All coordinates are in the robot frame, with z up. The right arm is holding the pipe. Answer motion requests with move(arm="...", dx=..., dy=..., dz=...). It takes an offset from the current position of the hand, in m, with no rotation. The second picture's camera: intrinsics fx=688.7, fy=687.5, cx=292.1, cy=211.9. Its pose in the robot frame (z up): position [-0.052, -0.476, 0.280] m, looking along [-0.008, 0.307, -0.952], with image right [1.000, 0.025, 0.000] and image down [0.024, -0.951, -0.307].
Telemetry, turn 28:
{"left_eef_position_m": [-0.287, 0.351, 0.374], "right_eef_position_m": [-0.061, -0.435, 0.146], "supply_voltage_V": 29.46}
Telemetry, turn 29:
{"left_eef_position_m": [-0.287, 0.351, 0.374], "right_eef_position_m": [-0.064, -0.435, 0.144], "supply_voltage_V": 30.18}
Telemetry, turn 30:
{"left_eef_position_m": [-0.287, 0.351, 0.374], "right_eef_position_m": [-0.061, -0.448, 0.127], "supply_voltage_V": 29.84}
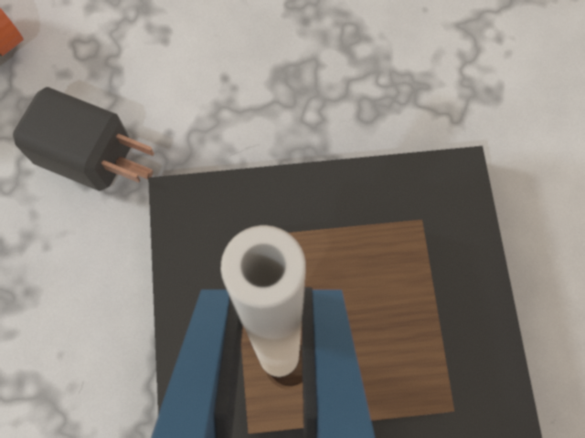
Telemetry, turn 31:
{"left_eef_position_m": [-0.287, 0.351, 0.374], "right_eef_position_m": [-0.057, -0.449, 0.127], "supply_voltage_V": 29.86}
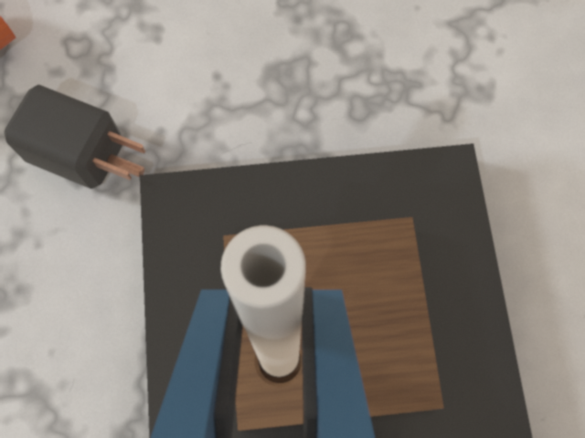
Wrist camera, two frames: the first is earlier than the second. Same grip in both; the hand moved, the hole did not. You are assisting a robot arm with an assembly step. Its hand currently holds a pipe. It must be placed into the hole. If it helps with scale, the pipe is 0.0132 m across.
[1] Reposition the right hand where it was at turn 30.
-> move(arm="right", dx=-0.004, dy=0.001, dz=0.000)

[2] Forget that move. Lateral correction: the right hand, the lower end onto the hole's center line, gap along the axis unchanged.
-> move(arm="right", dx=0.000, dy=0.000, dz=0.000)
